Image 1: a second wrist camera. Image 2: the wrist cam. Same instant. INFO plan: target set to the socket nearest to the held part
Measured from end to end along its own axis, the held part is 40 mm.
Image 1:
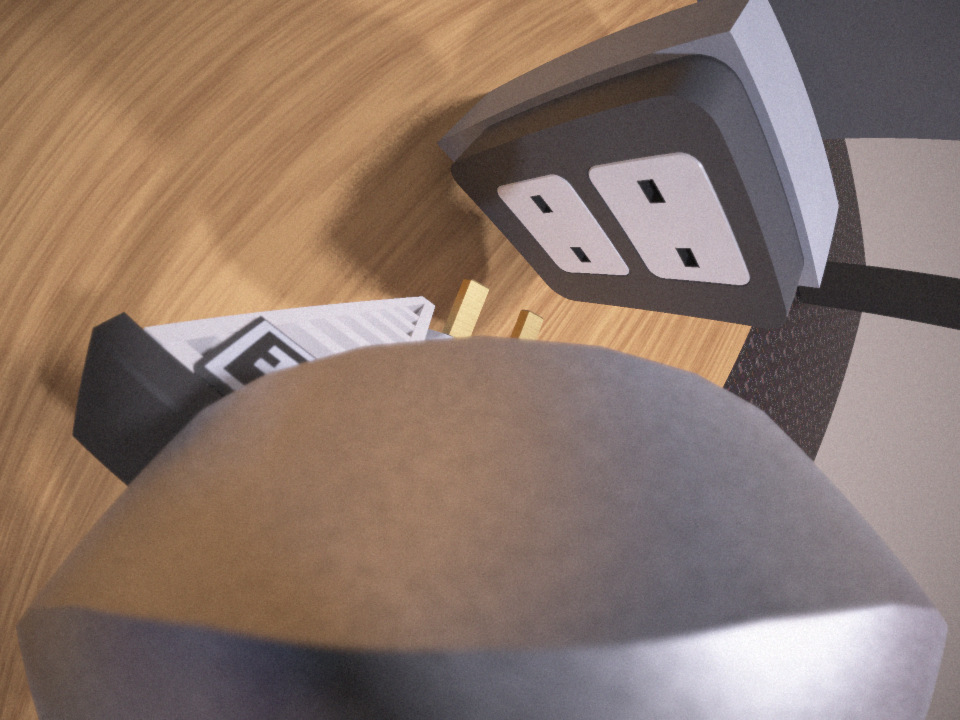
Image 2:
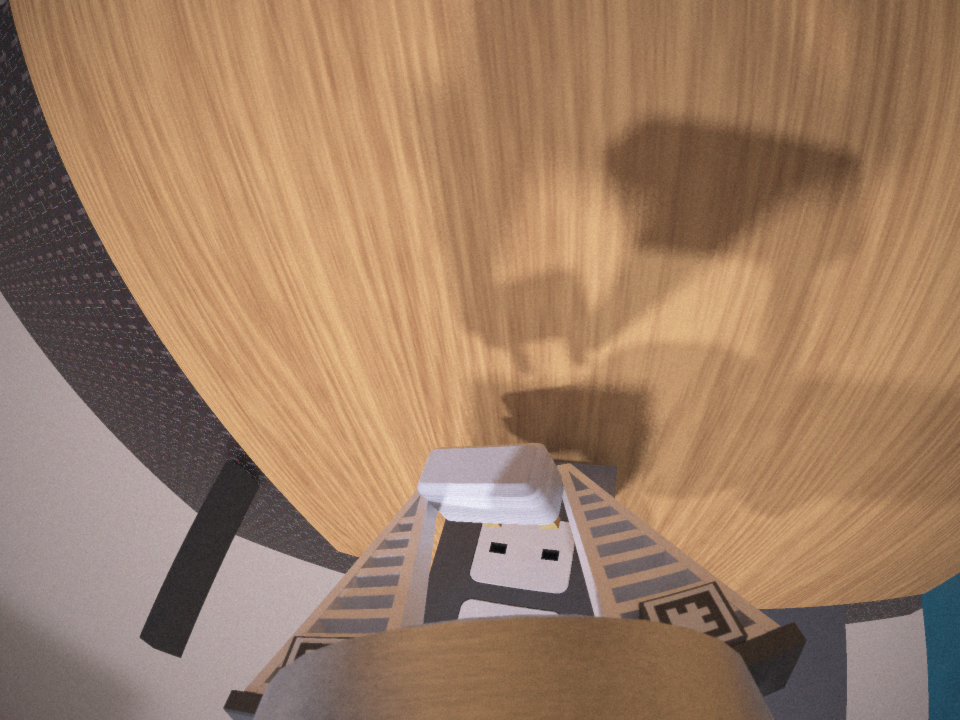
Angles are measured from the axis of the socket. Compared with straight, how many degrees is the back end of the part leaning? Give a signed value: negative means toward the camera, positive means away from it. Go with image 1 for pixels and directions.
+9°
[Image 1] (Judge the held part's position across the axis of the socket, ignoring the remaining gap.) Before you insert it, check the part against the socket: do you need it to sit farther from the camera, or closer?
Farther
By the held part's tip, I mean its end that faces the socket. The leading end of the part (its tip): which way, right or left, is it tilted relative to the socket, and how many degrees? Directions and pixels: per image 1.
Left, 14°
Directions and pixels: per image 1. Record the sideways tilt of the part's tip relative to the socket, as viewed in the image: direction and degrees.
Left, 14°
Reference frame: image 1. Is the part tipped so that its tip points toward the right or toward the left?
Its tip points toward the left.
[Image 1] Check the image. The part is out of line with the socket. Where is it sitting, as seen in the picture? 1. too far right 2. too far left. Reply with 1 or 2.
2
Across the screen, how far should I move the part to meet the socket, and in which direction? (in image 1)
1.6 mm to the right
